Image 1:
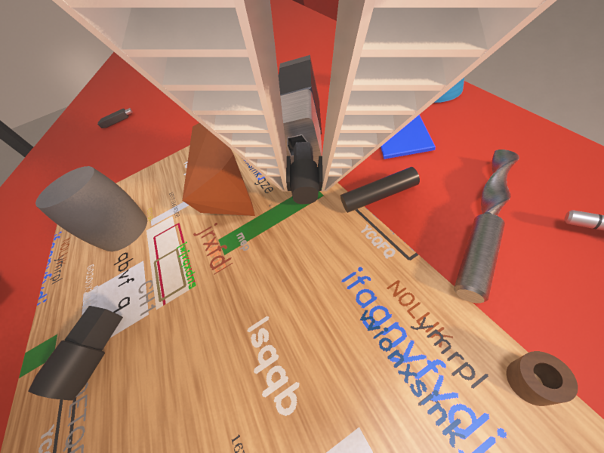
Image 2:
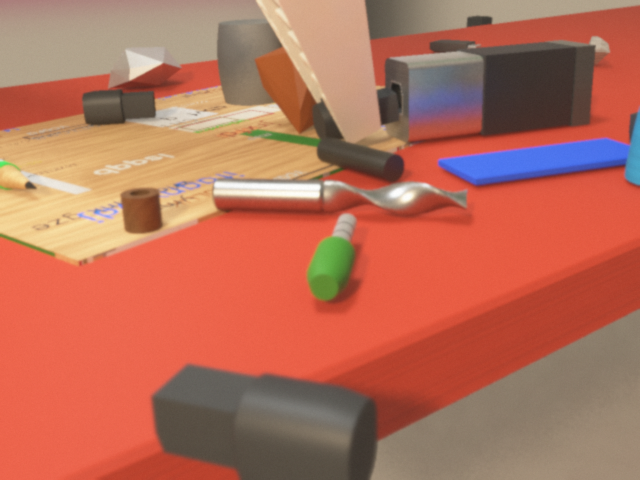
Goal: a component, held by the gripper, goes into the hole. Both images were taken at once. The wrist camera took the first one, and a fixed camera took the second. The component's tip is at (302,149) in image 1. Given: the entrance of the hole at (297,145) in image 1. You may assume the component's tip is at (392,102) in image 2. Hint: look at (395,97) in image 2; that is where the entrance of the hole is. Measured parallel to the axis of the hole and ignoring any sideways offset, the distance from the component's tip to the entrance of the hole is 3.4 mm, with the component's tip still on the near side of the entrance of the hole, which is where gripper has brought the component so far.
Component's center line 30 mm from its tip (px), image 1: (304,184)
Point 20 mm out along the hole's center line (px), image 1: (297,163)
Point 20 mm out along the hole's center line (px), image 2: (358,101)
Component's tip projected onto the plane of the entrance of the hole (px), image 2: (398,102)
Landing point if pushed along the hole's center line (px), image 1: (302,146)
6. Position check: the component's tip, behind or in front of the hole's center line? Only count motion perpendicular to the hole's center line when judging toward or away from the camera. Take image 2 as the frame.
In front
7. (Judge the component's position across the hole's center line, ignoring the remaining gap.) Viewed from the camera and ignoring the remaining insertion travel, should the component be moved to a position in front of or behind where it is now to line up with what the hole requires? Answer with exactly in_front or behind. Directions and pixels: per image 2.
behind
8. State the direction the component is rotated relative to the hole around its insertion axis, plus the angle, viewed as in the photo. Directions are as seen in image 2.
clockwise, 14.2°
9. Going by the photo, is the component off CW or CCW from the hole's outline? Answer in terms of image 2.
It's off 14.2° CW.
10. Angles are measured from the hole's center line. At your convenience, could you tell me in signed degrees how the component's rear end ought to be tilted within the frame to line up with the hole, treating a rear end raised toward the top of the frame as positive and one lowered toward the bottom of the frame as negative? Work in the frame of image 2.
+8.8°
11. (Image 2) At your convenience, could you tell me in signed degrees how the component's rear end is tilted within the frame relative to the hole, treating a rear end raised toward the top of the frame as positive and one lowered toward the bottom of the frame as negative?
-8.8°
